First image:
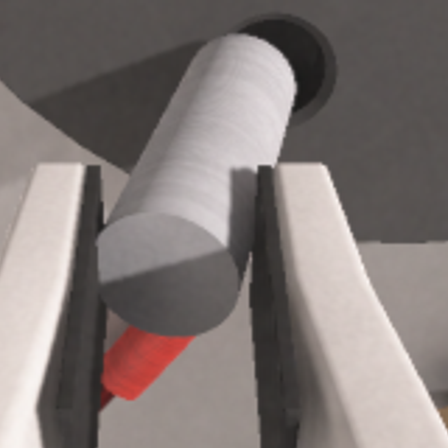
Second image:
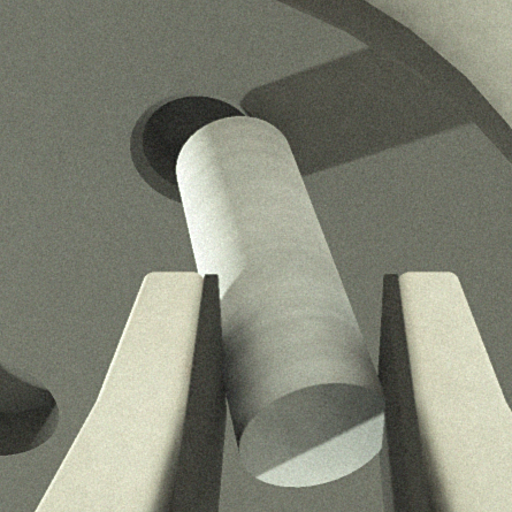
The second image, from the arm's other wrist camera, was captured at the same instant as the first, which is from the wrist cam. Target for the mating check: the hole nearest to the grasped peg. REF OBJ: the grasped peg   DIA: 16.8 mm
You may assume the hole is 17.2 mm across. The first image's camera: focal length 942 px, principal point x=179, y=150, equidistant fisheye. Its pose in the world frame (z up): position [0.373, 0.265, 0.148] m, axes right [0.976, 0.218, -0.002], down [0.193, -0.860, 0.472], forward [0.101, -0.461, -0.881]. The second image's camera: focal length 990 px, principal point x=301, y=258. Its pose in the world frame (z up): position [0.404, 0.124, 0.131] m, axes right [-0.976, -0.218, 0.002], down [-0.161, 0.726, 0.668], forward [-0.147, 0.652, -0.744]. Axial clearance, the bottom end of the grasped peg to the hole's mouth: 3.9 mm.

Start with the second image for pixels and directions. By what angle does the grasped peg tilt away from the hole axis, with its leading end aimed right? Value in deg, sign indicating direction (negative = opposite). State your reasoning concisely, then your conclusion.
Leading end at x=234, y=166
50 mm back along its center line: x=315, y=434
If it were straight, that would be at x=212, y=448
The difference has a component of 101.4 px right
At about 9.39 px/mm, that's 101.4 / 9.39 = 10.8 mm
Its rear end leans asin(10.8 / 50) = 12° that way, so its leading end points left
Answer: -12
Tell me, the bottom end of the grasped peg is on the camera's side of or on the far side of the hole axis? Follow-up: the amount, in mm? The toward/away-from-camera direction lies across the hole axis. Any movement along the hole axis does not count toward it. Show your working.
The second image: leading end at x=234, y=166, hole at x=199, y=151
The first image: leading end at x=241, y=85, hole at x=273, y=73
Let g be the gap along the axis, d the offset away from the second image's camera, and s the offset to the right in the second image
s ≈ 5.2 mm
In the second image it looks 1.4 mm out along the axis: 0.59 g + 0.81 d - 0.02 s = 1.4
In the first image it looks 0.7 mm out along the axis: 0.41 g - 0.85 d - 0.34 s = 0.7
Solving: g = 3.9 mm, d = -1.0 mm
Answer: 1.0 mm to the camera's side
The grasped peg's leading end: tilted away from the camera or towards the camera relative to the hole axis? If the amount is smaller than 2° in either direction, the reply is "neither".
away
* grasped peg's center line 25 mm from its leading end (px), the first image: x=209, y=164
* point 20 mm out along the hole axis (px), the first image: x=285, y=131
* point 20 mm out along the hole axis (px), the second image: x=188, y=241
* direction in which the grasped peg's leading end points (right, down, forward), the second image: [-0.22, -0.64, 0.73]
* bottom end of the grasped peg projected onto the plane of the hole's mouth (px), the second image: x=236, y=150
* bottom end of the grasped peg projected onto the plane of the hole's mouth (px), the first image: x=239, y=75
